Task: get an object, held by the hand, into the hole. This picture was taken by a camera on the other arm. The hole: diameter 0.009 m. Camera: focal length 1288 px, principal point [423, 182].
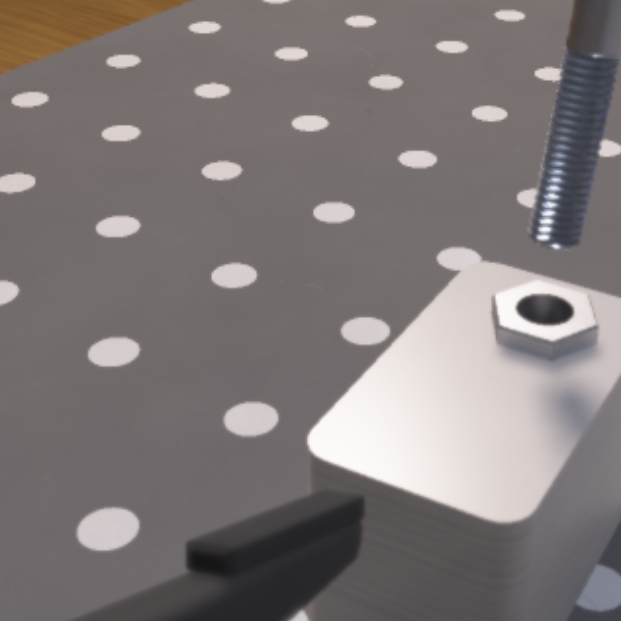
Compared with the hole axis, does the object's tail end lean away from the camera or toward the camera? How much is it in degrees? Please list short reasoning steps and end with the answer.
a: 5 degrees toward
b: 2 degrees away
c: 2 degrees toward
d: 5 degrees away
Tip at [553, 238]
30 mm back along its center line: [594, 44]
If it were straight, that would be at [570, 47]
The difference has a component of 6.5 px away from the camera
At about 2.68 px/mm, that's 6.5 / 2.68 = 2.4 mm
Its tail end leans asin(2.4 / 30) = 5° that way, so its tip points toward the camera
Answer: d
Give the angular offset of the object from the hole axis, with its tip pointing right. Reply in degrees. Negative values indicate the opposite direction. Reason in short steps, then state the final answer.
Tip at [553, 238]
30 mm back along its center line: [594, 44]
If it were straight, that would be at [570, 47]
The difference has a component of 23.2 px right
At about 7.37 px/mm, that's 23.2 / 7.37 = 3.1 mm
Its tail end leans asin(3.1 / 30) = 6° that way, so its tip points left
Answer: -6
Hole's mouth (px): [544, 309]
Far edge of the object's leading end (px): [554, 227]
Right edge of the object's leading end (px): [579, 243]
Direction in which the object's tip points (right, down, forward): [-0.14, 0.90, 0.40]
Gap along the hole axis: 12.9 mm
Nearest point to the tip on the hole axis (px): [551, 236]
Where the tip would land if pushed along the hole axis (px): [547, 311]
